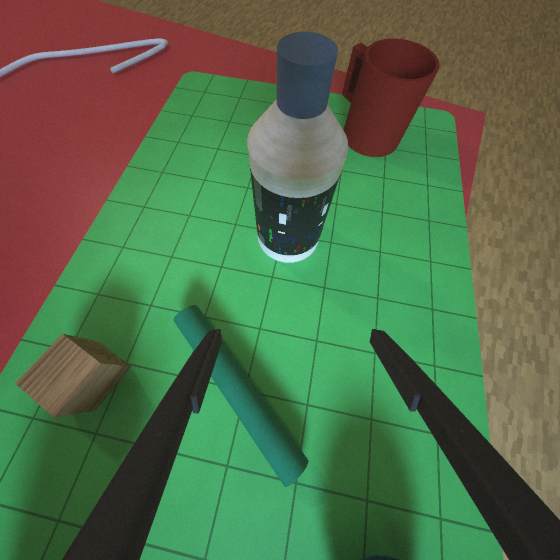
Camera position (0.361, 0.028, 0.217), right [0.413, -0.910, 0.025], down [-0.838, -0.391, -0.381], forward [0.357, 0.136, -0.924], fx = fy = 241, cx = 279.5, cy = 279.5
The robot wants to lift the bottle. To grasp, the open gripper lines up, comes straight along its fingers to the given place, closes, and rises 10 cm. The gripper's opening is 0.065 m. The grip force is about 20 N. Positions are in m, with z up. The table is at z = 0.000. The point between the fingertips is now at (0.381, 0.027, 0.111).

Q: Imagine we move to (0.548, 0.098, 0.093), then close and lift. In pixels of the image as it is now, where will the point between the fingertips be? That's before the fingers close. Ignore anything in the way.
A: (293, 107)

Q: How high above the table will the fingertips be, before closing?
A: 0.093 m

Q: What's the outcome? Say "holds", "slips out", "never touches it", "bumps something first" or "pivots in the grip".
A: holds

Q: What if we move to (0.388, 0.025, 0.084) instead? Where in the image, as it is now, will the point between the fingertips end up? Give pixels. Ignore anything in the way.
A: (300, 334)

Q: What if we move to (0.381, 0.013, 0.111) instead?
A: (325, 348)

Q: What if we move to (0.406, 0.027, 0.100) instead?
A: (313, 294)

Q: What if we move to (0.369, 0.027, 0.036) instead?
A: (280, 370)
